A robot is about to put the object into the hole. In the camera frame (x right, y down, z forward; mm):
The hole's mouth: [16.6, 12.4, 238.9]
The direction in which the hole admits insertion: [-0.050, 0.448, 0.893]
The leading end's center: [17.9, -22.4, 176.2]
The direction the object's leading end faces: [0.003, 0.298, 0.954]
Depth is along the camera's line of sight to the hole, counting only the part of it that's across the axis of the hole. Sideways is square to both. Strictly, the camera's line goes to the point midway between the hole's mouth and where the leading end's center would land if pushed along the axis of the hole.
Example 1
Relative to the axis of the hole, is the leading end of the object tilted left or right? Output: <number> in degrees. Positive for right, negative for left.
1
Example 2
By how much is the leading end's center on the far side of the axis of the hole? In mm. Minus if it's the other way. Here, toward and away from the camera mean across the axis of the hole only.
2.3
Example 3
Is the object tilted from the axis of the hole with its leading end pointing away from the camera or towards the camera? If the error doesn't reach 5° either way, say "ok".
Away
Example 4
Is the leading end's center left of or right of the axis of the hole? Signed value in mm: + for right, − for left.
-3.1
